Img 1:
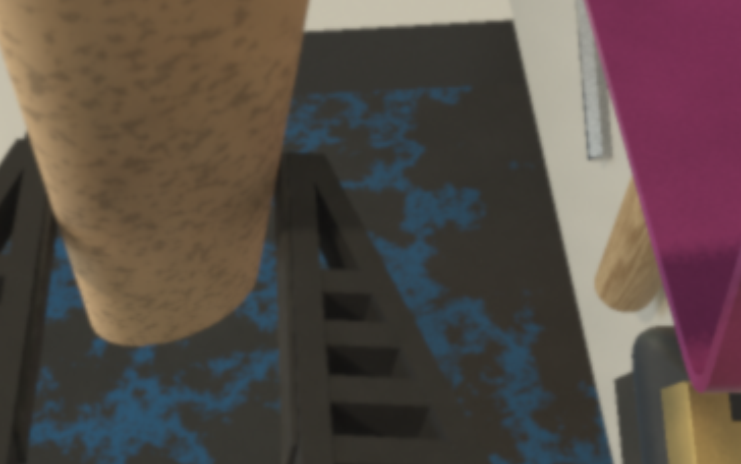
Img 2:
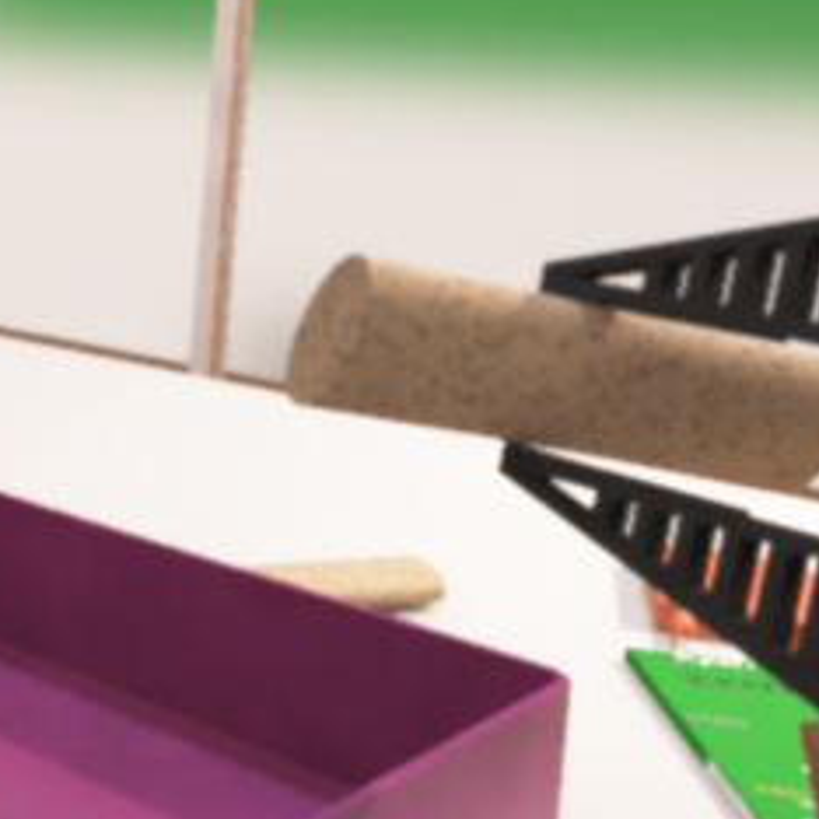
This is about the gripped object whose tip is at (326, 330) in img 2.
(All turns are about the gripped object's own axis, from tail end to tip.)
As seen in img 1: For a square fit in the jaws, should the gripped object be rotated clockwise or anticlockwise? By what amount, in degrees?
clockwise, 24°
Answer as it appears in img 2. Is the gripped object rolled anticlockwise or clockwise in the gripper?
clockwise
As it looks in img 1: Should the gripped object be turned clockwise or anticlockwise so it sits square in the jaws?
clockwise
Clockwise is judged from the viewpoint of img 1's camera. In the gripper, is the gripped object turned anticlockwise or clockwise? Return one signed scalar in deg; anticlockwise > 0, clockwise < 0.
24
